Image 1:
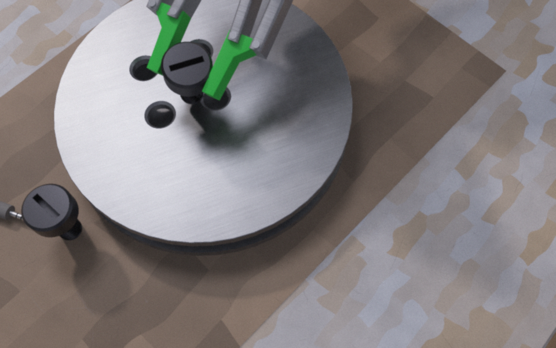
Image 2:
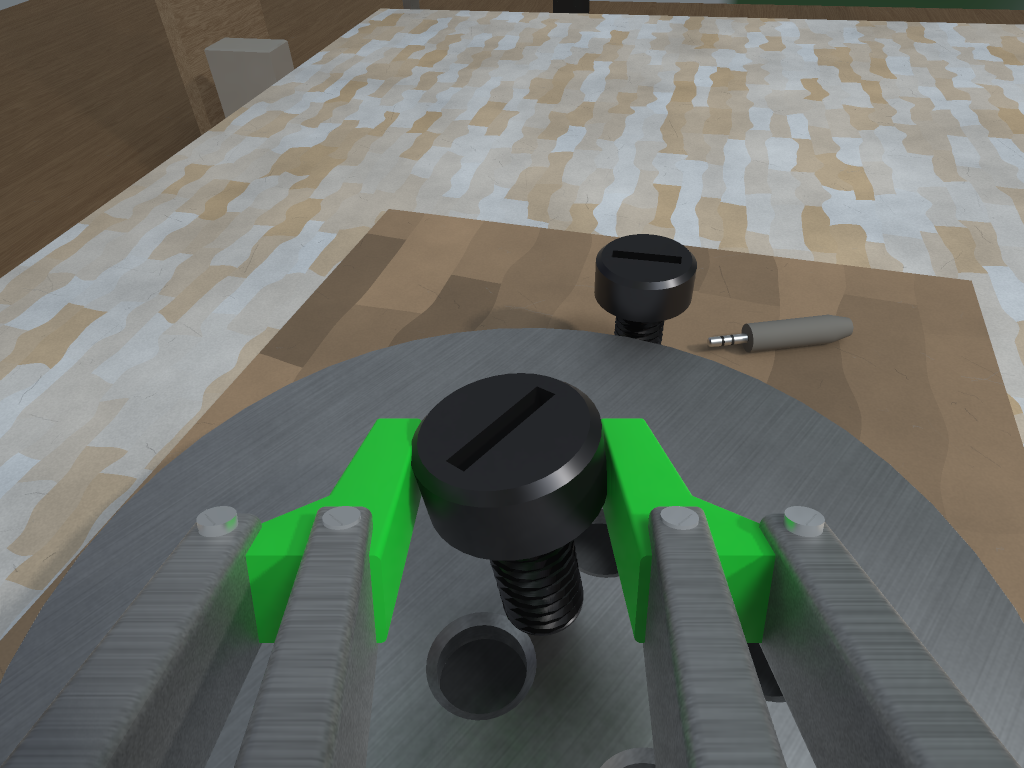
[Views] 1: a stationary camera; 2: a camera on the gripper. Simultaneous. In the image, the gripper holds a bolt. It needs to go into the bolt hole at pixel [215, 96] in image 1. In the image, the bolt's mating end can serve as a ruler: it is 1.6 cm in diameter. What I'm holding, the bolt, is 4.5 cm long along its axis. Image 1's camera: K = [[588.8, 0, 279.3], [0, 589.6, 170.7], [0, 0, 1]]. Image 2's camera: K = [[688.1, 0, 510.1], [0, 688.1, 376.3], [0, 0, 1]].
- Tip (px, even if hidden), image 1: [191, 93]
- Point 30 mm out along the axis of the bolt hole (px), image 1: [210, 72]
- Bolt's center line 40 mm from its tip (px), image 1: [187, 67]
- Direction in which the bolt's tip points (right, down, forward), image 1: [-0.08, 0.26, 0.96]
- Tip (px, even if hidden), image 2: [543, 601]
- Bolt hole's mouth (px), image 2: [481, 662]
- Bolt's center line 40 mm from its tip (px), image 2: [508, 451]
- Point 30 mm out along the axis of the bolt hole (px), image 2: [468, 576]
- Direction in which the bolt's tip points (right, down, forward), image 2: [0.17, 0.79, 0.59]
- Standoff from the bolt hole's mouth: 0.72 cm
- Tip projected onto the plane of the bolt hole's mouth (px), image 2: [544, 620]
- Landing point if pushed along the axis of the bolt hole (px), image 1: [193, 99]
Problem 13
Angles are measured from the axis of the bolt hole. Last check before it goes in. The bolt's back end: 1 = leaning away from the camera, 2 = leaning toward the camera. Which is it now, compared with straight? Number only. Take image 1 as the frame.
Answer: 2
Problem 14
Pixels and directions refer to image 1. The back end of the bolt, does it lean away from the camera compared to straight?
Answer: No
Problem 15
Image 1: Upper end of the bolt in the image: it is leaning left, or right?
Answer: right
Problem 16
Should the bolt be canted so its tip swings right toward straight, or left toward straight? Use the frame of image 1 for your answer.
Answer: Right
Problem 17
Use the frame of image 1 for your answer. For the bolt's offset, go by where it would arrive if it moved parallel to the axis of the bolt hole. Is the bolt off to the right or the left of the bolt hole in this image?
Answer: The left
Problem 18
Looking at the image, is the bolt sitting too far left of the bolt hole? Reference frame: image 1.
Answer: Yes
